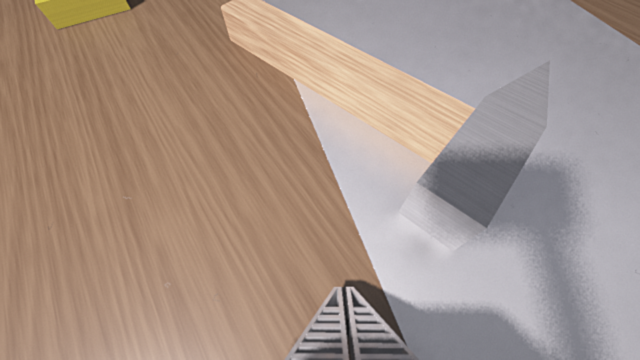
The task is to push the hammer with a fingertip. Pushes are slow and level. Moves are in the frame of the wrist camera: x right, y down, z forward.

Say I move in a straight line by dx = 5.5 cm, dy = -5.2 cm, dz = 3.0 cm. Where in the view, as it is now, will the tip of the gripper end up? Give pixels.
(439, 177)

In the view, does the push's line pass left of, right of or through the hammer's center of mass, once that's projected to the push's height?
Through it

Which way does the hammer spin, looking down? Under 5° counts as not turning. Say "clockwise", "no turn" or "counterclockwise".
no turn

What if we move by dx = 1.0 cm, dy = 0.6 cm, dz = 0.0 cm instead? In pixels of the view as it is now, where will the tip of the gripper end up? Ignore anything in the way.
(367, 309)
